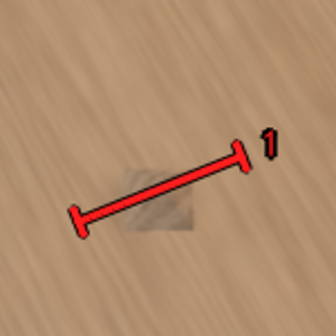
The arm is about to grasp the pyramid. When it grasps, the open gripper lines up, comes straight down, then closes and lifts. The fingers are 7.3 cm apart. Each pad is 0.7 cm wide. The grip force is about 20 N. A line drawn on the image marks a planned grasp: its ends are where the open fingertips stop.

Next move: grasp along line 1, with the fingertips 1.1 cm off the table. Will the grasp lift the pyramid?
No
